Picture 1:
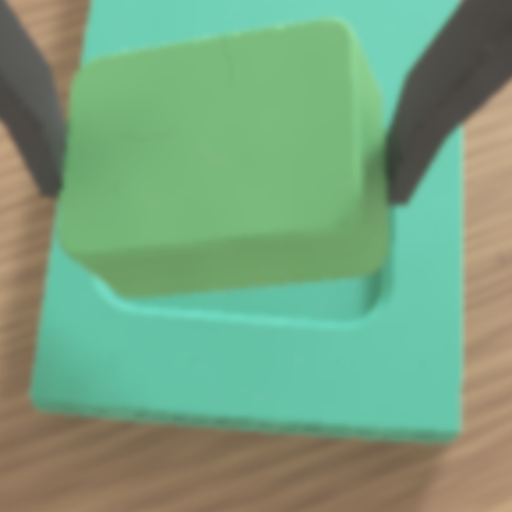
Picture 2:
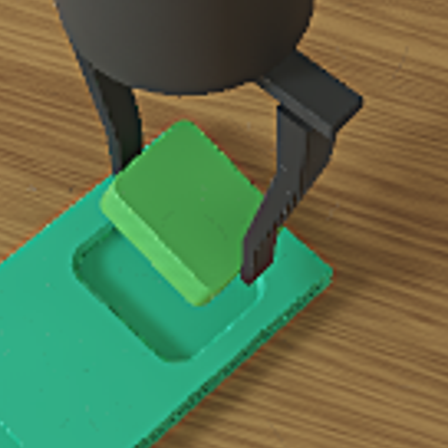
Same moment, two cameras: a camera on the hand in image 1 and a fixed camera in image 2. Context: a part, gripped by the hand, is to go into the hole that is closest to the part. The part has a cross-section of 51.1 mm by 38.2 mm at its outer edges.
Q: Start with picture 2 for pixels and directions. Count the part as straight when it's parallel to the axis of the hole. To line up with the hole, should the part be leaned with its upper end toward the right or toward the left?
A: Its upper end should be leaned toward the left.
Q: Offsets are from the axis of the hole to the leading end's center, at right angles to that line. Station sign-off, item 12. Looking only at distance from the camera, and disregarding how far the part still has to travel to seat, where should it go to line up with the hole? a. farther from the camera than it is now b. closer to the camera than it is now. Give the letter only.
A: b
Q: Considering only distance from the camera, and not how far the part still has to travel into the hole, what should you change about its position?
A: Move it closer to the camera
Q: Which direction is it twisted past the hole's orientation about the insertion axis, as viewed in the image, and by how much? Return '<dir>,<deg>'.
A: counterclockwise,3
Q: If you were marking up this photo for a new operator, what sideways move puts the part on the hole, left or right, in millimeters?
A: Left, 6.4 mm
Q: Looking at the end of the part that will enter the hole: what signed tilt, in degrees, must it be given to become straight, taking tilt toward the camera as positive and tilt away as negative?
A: 15°
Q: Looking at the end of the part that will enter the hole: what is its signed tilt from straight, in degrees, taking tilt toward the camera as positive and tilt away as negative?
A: -15°
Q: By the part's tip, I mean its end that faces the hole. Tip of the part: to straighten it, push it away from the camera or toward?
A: Toward
